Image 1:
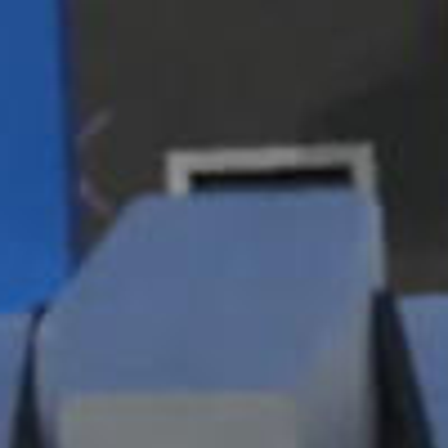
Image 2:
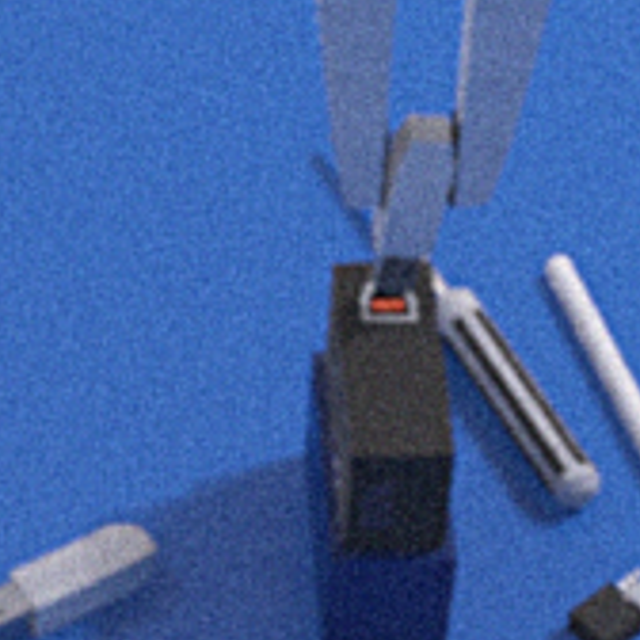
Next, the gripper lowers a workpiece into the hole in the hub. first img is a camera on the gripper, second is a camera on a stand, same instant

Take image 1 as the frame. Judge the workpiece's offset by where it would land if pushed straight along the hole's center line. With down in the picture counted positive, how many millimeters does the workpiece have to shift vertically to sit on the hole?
0.7 mm
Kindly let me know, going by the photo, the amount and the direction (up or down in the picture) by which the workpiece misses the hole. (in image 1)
Up, 0.7 mm
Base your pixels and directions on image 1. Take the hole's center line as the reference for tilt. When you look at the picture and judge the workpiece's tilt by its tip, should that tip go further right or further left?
The tip should go further left.
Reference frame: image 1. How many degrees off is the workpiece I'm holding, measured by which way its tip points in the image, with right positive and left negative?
6°
